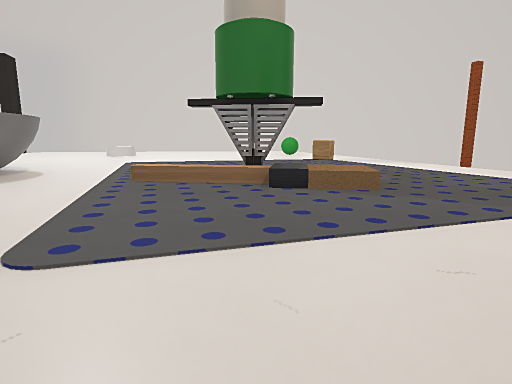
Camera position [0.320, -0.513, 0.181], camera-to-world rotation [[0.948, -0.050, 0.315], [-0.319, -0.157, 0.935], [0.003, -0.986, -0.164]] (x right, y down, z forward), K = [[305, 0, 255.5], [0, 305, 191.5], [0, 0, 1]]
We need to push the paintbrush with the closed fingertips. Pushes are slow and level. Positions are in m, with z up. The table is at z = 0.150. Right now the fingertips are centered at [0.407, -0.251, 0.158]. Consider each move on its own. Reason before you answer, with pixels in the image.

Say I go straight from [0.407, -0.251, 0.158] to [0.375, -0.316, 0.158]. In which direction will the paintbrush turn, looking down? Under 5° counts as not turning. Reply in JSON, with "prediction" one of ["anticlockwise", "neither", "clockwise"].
Center of mass: [273, 174]
Path: [254, 166] to [239, 175]
Looking along the push, its line passes 0.021 m right of the center of mass.
Pushing on the right turns it counterclockwise.
Answer: {"prediction": "anticlockwise"}

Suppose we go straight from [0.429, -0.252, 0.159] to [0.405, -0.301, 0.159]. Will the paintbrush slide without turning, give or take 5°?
Center of mass: [273, 174]
Path: [277, 165] to [272, 171]
Looking along the push, its line passes 0.001 m right of the center of mass.
That leaves almost no lever to turn it.
Answer: Yes.

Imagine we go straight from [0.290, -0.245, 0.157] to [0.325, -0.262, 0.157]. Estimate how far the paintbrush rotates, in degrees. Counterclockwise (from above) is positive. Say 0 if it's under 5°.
Center of mass: [273, 174]
Path: [114, 171] to [160, 172]
Looking along the push, its line passes 0.001 m right of the center of mass.
That leaves almost no lever to turn it.
Answer: 0
